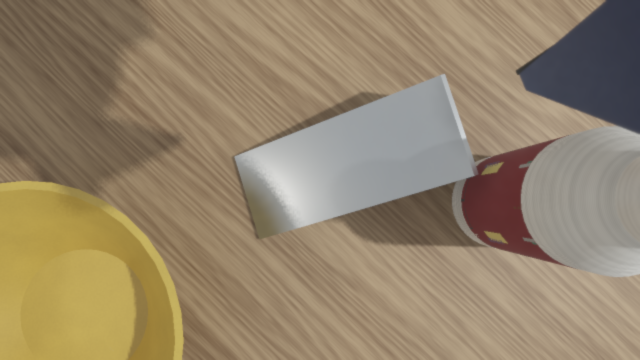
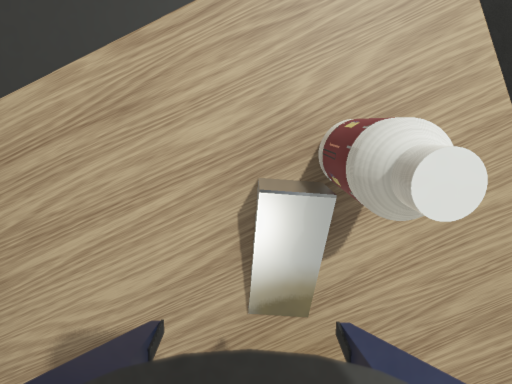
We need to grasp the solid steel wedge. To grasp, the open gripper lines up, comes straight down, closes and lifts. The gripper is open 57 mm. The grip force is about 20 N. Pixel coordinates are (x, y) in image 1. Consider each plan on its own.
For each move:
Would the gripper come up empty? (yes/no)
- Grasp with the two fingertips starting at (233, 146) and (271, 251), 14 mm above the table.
yes
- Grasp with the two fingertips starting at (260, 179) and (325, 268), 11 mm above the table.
yes
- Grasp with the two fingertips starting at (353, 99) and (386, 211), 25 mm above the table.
no
